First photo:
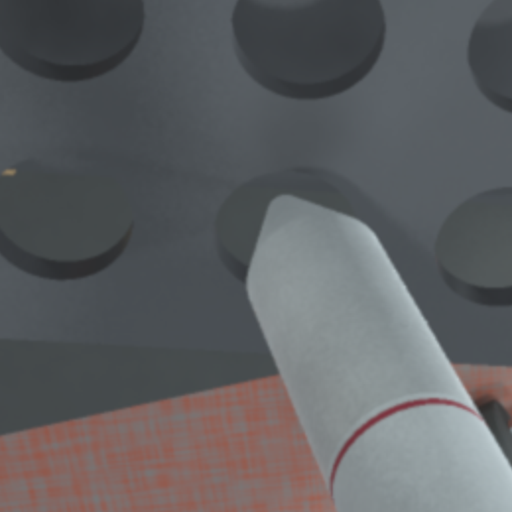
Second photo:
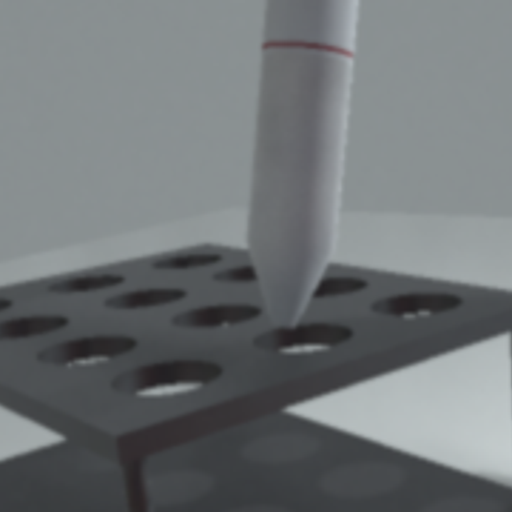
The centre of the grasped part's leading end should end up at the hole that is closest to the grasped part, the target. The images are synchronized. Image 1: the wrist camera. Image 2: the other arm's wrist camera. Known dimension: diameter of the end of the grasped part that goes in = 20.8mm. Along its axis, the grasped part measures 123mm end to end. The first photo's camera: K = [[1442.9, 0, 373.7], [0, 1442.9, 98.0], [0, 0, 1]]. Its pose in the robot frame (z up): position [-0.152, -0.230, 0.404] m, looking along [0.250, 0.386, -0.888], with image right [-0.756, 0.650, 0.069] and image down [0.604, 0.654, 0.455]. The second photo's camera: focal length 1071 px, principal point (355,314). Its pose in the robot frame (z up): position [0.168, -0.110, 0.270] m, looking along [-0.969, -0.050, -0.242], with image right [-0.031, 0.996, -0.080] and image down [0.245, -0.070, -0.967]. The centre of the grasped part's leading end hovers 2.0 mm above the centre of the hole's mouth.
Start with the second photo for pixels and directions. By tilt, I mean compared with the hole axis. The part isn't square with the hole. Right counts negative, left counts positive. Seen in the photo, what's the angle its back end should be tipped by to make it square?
10.6°
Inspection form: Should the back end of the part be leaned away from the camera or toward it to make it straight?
The back end should be leaned 9.0° toward the camera.
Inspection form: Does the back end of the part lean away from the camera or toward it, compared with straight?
The back end leans 9.0° away from the camera.
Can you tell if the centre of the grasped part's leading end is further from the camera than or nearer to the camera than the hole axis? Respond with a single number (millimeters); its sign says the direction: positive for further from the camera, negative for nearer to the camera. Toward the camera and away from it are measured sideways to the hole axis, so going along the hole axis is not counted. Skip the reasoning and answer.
4.2
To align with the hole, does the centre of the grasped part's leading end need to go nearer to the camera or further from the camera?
Nearer
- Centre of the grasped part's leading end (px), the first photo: (283,209)
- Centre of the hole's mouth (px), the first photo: (286,233)
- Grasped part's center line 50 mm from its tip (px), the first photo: (381,406)
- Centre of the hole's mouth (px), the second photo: (303,337)
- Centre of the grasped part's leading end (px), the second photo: (283,325)
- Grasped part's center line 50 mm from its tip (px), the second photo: (302,108)
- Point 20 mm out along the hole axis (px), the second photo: (294,251)
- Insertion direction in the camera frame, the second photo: [0.08, 0.97, 0.24]
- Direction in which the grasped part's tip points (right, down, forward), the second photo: [-0.09, 0.99, 0.08]
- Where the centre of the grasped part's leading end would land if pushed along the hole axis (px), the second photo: (284,334)
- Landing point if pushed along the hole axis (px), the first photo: (283,202)
